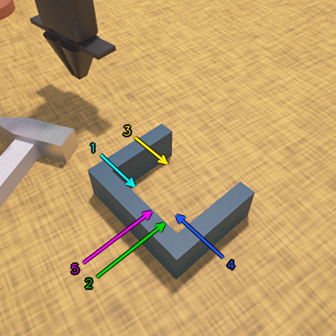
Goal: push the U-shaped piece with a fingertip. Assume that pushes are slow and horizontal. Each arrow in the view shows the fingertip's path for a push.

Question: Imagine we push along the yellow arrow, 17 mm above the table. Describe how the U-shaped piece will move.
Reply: It slides, and turns clockwise by about 15° (seen from above).
